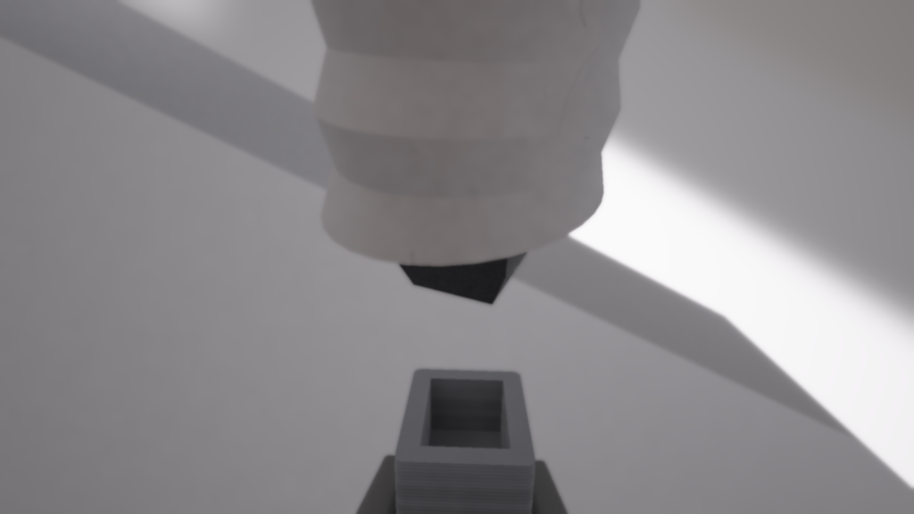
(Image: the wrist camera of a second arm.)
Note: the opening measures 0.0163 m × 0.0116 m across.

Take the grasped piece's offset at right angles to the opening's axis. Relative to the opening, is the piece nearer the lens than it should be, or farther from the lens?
Nearer

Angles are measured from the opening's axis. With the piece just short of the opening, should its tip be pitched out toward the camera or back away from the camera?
Out toward the camera

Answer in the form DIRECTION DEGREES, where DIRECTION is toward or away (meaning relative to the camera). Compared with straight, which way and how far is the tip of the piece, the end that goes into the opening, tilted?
away 9

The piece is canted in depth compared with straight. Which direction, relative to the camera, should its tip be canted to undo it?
Toward the camera

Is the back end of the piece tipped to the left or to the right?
right

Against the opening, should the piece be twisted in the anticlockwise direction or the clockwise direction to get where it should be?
anticlockwise

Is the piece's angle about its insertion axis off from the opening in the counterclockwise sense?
No.

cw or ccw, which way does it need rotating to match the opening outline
ccw
